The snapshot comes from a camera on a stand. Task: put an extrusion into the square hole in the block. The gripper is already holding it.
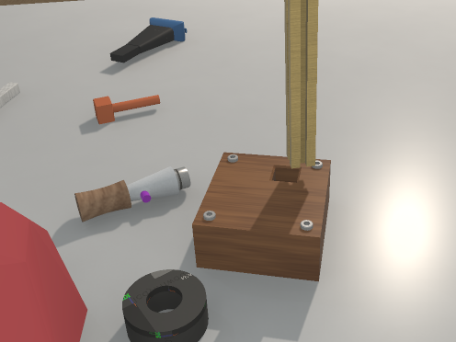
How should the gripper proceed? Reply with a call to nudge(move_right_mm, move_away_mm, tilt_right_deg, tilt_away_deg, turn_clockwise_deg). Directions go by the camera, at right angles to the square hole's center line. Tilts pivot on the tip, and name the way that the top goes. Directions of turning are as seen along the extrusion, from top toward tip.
nudge(-6.3, 0.9, 0, 3, 19)
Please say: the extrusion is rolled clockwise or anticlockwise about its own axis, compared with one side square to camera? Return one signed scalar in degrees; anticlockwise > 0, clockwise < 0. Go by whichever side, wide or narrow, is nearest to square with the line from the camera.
12.7
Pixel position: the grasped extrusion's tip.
(300, 160)
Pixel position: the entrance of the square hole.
(285, 173)
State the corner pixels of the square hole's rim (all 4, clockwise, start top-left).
(275, 165), (299, 167), (296, 181), (271, 179)
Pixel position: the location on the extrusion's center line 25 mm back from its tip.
(300, 108)
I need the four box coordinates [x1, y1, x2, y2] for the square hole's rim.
[271, 165, 299, 181]
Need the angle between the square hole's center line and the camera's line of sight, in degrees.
56.2
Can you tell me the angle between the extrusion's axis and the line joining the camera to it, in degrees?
54.8
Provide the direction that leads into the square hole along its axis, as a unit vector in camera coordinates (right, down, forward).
[0.05, 0.87, 0.49]
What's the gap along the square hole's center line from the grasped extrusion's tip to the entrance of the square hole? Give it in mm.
7 mm
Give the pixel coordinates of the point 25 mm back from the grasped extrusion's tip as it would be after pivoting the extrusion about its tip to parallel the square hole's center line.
(301, 106)
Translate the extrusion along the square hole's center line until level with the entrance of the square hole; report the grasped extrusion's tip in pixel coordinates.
(300, 174)
